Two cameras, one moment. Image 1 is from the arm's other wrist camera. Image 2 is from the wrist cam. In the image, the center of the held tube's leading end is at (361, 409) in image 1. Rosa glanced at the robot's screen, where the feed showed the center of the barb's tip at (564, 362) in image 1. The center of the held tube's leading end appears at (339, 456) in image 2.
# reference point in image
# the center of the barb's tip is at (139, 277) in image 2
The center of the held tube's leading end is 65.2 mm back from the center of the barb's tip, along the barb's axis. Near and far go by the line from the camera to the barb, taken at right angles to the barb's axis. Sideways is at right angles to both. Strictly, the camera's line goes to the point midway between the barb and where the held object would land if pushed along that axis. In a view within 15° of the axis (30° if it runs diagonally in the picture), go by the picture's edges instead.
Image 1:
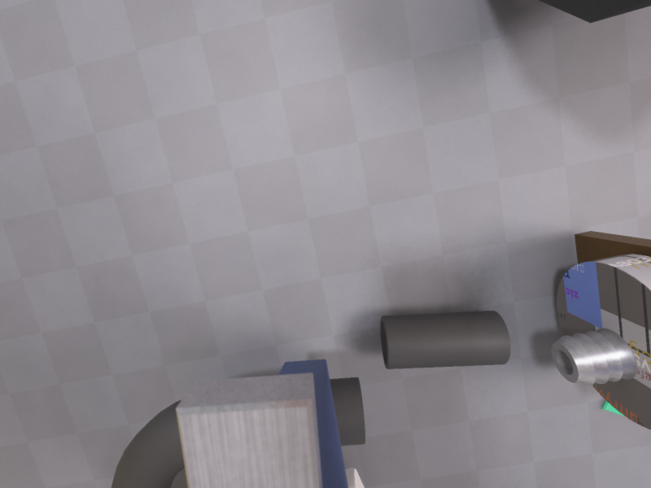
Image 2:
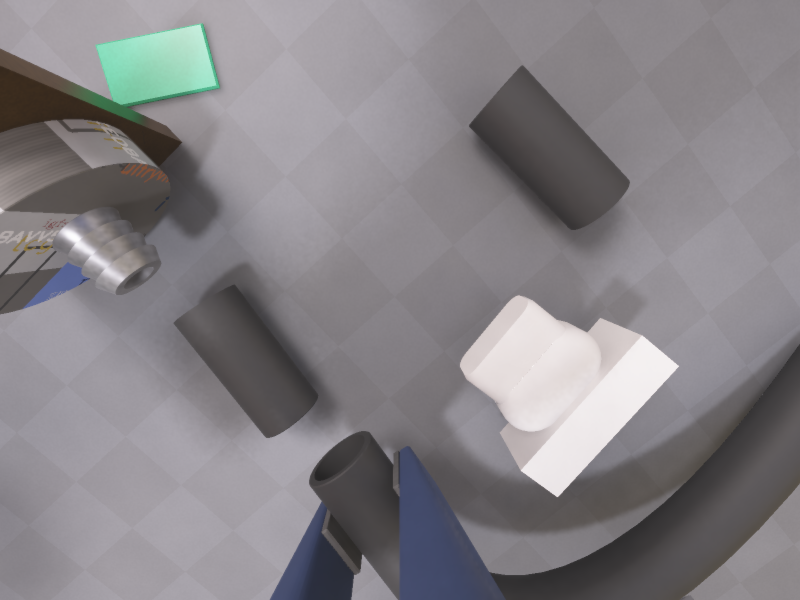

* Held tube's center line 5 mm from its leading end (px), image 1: (345, 410)
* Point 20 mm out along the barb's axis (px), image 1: (499, 374)
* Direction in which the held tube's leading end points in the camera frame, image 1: [1.00, -0.07, 0.00]
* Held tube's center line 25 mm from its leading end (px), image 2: (393, 529)
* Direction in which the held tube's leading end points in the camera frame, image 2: [-0.56, -0.82, -0.13]
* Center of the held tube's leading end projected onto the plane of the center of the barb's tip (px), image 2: (142, 271)
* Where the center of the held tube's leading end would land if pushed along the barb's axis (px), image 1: (568, 371)
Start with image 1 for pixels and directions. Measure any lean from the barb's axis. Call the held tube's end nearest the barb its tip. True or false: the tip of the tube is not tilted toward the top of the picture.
True
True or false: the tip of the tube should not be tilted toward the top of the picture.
False
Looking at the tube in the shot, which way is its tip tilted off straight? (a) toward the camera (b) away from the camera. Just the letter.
b
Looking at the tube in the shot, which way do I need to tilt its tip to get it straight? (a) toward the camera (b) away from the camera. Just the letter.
a
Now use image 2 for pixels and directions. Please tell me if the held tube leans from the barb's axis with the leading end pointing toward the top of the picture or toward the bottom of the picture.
Up
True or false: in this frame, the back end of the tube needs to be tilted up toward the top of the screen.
True
